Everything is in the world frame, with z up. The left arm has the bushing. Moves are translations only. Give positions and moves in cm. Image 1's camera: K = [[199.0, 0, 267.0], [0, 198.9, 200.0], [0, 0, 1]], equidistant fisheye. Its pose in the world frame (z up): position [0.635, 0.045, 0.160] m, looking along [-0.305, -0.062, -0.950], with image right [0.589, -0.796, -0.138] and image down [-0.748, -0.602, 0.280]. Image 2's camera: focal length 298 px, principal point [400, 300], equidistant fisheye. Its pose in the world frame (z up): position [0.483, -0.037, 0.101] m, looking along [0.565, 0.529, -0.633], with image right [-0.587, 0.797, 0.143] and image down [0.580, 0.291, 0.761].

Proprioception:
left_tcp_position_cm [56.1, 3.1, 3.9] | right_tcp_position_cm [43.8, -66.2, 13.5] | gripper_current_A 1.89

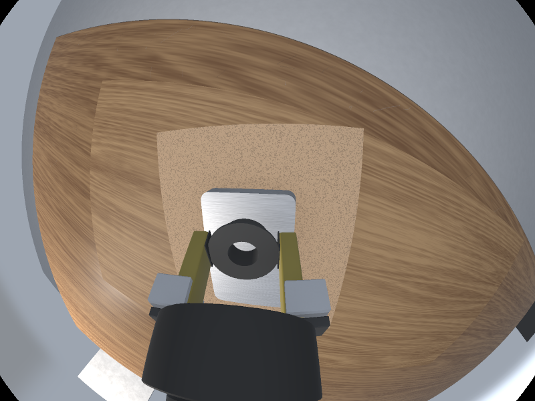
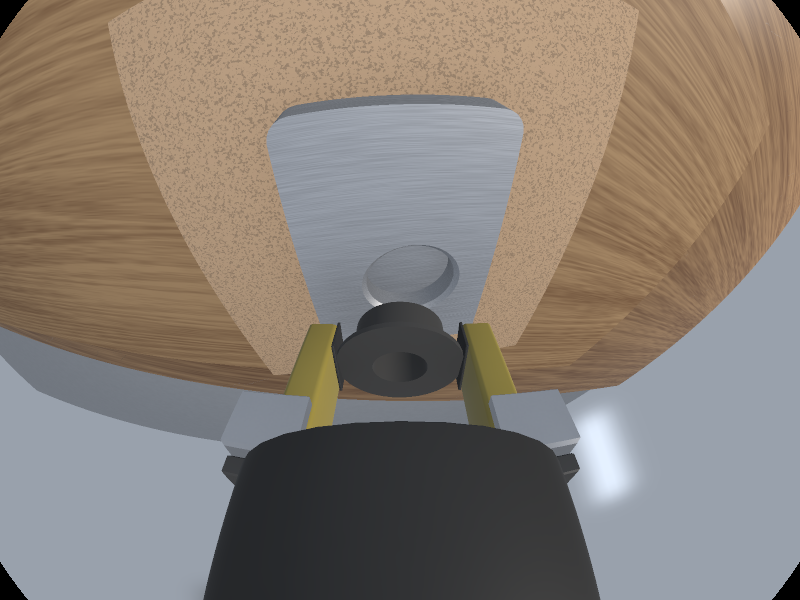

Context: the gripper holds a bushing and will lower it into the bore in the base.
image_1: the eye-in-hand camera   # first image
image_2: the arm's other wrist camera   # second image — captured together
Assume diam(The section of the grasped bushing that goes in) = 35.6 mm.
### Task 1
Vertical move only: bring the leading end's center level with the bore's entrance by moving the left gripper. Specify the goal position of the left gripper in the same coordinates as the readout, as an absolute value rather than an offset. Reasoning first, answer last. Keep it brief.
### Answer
Now at [56.1, 3.1, 3.9]
Move by [0.0, 0.0, -1.5]
x: 56.1 + 0.0 = 56.1
y: 3.1 + 0.0 = 3.1
z: 3.9 - 1.5 = 2.4
Final answer: [56.1, 3.1, 2.4]

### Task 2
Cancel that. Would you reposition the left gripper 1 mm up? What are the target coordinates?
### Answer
[56.1, 3.1, 4.0]
